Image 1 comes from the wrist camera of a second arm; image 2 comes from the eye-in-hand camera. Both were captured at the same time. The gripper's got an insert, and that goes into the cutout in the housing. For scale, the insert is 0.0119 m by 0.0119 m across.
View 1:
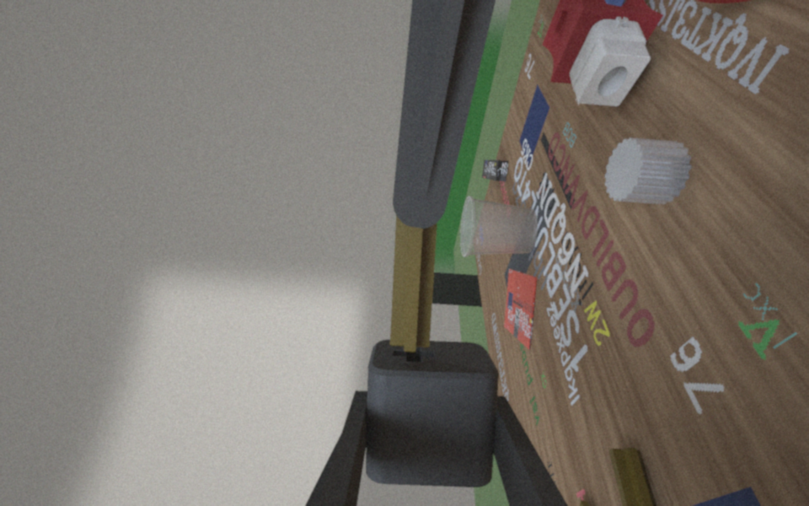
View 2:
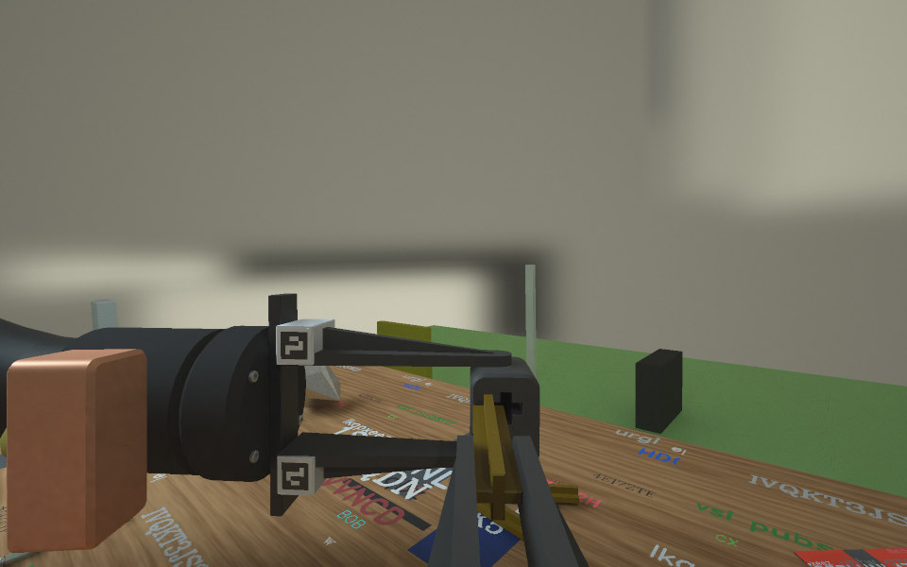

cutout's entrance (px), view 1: (413, 353)
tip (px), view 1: (409, 344)
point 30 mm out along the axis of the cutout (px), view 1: (417, 262)
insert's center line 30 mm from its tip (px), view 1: (414, 247)
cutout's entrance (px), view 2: (506, 408)
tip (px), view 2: (488, 409)
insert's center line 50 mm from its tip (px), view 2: (495, 472)
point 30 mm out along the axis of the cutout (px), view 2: (513, 438)
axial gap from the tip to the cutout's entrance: 5.7 mm
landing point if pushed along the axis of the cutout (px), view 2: (487, 404)
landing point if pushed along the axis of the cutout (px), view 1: (408, 362)
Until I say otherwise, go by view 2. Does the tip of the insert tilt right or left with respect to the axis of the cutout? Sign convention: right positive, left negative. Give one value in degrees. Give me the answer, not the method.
0.3
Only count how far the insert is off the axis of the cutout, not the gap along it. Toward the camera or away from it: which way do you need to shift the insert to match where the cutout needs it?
Away
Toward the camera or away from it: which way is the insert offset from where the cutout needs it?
Toward
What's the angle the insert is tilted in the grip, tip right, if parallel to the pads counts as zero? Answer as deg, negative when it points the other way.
1.1
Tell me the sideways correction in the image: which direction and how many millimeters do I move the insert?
Right, 7.2 mm
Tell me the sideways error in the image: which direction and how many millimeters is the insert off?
Left, 7.2 mm
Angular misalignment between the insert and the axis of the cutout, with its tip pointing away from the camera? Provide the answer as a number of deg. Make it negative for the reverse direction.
-1.0
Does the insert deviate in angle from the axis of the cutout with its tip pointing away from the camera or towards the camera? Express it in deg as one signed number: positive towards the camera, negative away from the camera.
1.0
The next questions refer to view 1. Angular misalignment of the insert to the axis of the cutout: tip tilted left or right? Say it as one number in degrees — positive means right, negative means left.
-1.1
